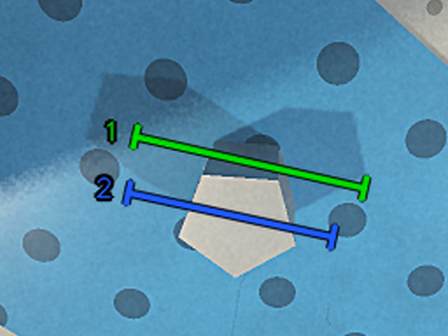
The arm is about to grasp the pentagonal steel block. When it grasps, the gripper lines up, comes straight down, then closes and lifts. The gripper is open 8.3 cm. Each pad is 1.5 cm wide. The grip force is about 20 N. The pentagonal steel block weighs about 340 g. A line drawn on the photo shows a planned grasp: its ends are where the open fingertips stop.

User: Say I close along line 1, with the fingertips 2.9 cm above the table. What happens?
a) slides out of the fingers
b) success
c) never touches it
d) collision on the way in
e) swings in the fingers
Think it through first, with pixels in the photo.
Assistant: Open fingertips: [135, 136] and [364, 188]
Way in: clear.
The fingers overlap it by 0.8 cm from their tips.
Width at the pads: 2.8 cm
Once gripped, the pads press on it about 20° from head-on.
Weight: about 340 g
Center of mass: [241, 202], 1.7 cm horizontally from the middle of where it's gripped
The pads can hold that.
Answer: b
